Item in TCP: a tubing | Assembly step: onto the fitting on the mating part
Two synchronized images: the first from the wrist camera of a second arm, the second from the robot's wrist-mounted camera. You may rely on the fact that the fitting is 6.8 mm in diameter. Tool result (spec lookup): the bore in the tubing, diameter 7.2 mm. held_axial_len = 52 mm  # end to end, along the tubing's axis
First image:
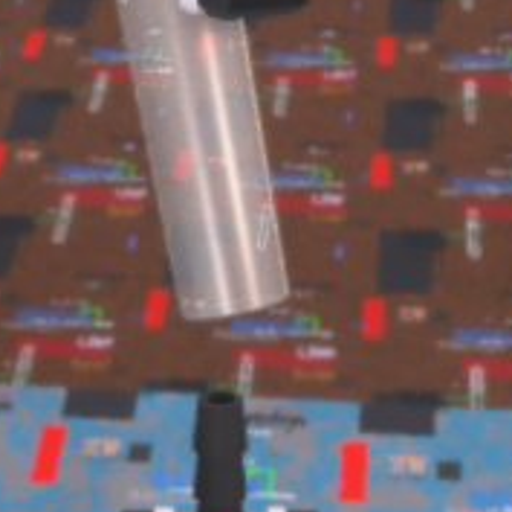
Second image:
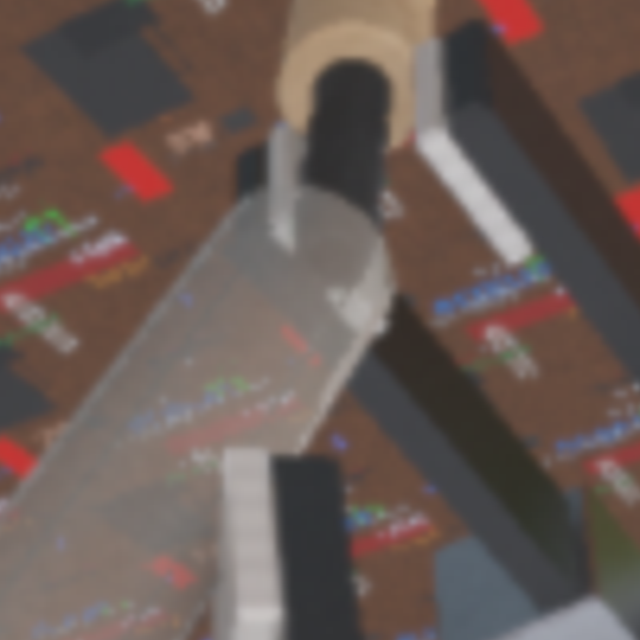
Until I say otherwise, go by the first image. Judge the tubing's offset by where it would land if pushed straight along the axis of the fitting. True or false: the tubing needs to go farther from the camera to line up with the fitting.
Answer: False

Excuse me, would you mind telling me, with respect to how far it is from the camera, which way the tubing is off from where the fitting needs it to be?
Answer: Too far from the camera

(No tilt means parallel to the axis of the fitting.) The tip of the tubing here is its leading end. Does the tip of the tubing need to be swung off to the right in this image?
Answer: No.

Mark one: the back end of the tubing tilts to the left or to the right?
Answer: left

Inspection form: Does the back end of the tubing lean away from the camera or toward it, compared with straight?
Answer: The back end leans 10° away from the camera.

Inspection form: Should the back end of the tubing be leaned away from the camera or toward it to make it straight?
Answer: The back end should be leaned 10° toward the camera.

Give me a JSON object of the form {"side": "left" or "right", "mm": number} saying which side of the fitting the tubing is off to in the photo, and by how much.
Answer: {"side": "right", "mm": 1.7}

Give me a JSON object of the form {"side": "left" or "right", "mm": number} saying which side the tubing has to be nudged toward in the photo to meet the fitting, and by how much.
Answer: {"side": "left", "mm": 1.7}
